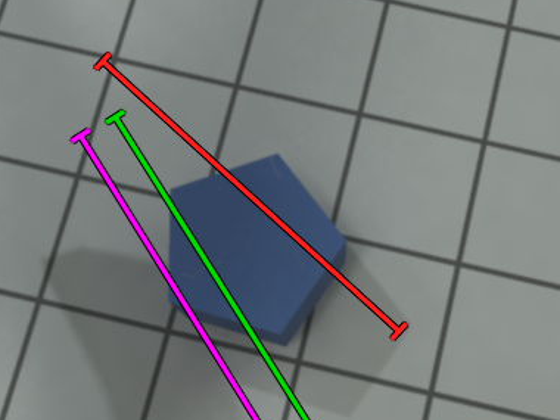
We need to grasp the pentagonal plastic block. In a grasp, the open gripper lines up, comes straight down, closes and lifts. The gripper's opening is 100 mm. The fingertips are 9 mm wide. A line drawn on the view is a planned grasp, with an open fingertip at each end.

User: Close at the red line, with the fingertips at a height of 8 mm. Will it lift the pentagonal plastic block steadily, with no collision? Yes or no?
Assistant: Yes
